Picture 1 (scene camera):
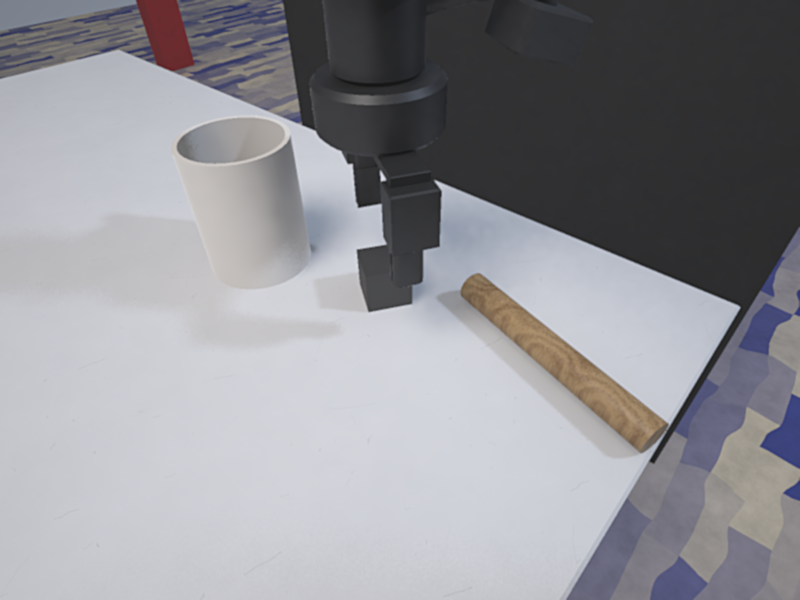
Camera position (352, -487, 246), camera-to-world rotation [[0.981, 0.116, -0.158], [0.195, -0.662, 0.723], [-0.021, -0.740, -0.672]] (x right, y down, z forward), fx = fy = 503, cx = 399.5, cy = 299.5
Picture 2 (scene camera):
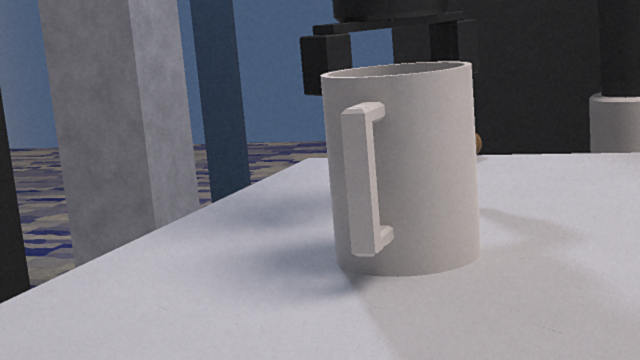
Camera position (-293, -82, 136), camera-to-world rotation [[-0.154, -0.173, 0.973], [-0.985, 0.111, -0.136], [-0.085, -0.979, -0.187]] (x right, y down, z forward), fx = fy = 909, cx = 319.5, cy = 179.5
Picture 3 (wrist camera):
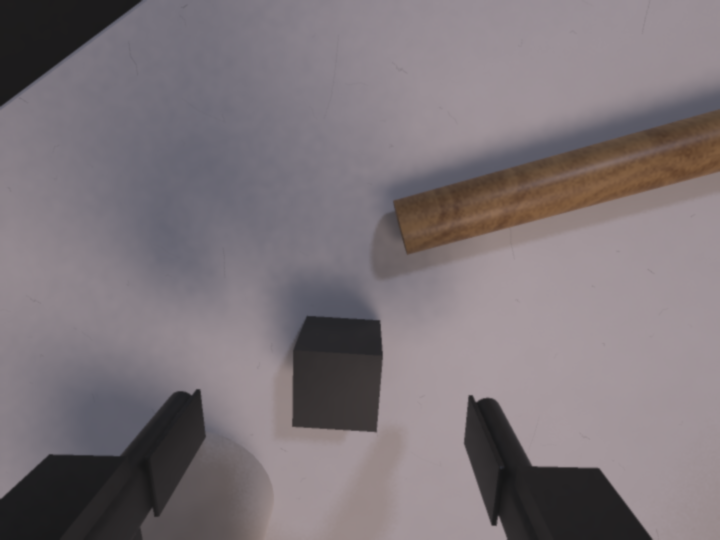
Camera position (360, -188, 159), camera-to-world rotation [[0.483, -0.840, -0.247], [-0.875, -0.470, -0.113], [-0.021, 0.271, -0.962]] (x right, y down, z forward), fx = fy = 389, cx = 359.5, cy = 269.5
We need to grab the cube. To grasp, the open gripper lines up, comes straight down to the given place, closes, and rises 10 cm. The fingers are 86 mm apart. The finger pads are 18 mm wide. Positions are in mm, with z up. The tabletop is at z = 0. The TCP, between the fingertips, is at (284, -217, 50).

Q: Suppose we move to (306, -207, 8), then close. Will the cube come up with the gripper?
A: No.
